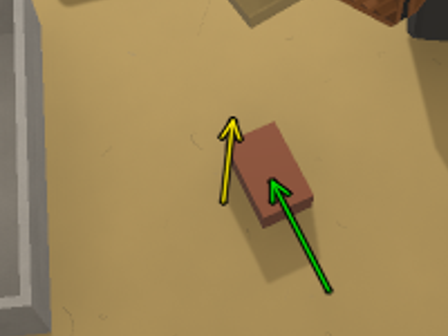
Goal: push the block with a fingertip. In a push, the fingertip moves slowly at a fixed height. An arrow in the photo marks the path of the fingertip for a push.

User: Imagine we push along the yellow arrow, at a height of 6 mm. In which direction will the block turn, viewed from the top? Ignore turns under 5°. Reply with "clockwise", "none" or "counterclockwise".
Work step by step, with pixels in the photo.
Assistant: The push goes from (223, 202) to (232, 120).
In the photo, it goes mostly up.
The center of mass is at (268, 174).
The push's line passes left of the center of mass.
Pushing up, left of the center of mass, turns it clockwise.
Answer: clockwise
